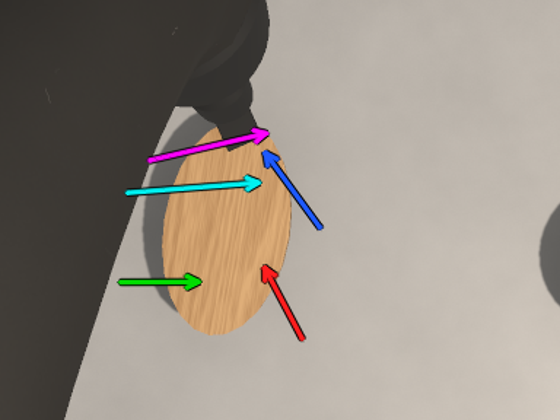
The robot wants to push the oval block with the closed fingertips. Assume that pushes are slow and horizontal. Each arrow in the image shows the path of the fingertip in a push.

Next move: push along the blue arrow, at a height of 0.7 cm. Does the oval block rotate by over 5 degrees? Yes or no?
Yes
